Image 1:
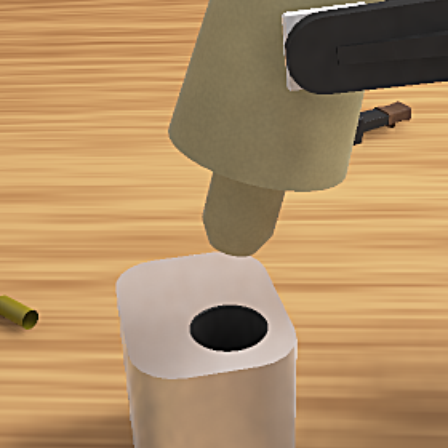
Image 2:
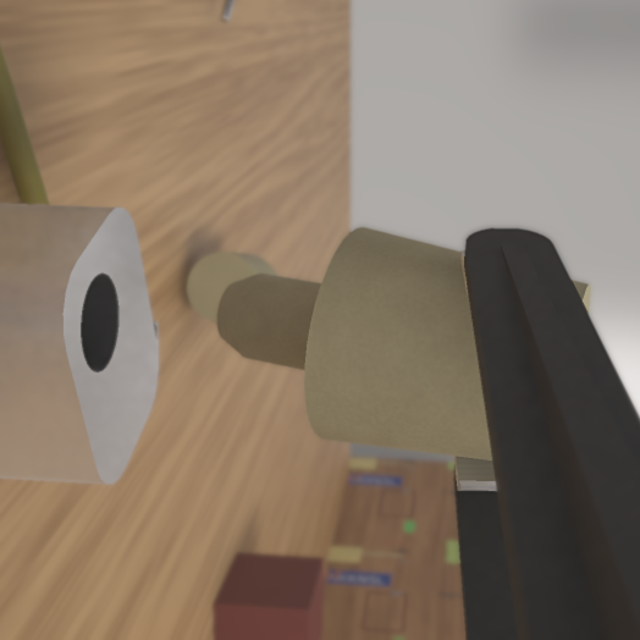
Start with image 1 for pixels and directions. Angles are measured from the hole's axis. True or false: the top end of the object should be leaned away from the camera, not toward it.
False
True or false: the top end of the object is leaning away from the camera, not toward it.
True
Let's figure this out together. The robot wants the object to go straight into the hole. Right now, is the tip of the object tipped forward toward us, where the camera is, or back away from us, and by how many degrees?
Forward toward us, 1.7 degrees.
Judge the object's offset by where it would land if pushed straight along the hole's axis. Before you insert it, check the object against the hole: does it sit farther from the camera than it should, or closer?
Closer
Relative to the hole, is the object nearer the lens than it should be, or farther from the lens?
Nearer
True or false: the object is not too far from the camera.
True
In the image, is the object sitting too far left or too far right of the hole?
Right
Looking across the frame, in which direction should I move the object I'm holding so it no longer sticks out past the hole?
To the left.
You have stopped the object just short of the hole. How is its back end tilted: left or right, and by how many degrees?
Right, 14.8°
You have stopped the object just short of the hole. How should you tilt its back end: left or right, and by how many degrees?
Left, 14.8°
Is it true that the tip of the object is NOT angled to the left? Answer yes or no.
no
